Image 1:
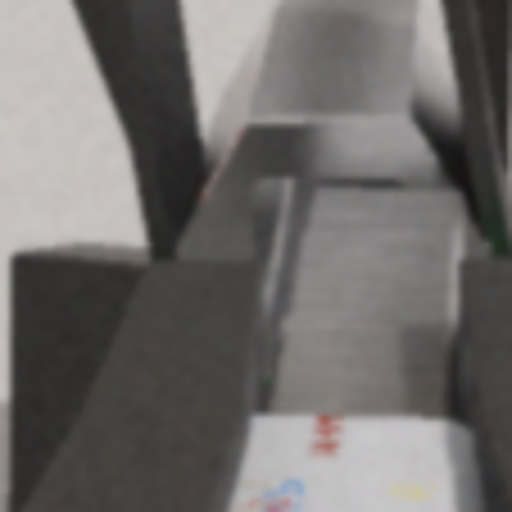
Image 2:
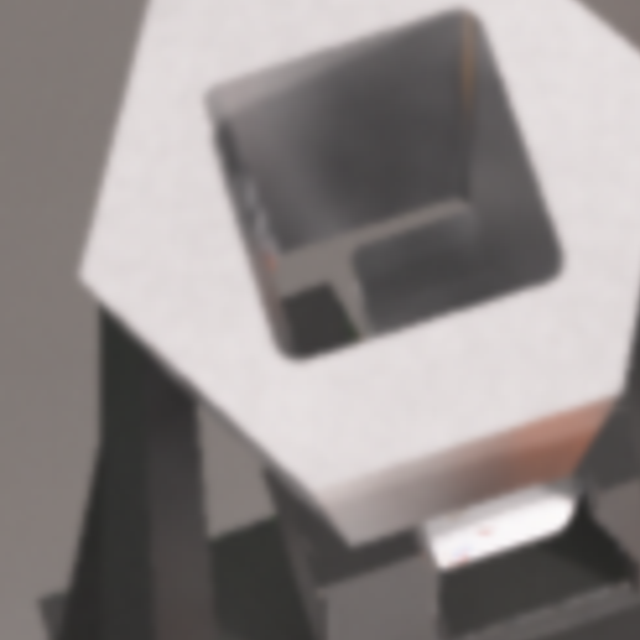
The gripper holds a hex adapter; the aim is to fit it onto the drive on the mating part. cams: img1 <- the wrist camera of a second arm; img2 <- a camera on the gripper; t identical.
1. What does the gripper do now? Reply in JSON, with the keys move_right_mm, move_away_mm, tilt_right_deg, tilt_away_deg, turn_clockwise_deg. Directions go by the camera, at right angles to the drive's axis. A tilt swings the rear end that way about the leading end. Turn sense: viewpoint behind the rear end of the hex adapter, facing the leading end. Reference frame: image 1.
{"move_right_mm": 4.8, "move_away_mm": -0.9, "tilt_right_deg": 1, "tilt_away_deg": 2, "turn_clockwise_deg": -1}
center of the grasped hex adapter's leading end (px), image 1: [331, 252]
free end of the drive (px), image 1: [387, 262]
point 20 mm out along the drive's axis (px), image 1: [397, 178]
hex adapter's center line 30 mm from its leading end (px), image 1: [350, 124]
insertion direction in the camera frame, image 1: [-0.08, 0.19, -0.98]
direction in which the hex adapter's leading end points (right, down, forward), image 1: [-0.06, 0.22, -0.97]
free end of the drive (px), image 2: [474, 310]
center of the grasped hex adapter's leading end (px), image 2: [399, 325]
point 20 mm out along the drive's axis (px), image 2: [479, 230]
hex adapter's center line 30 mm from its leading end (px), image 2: [385, 217]
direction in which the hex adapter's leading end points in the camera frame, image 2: [0.06, 0.24, 0.97]
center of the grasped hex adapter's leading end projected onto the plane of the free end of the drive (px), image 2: [400, 332]
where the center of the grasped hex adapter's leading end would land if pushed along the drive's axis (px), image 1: [329, 262]
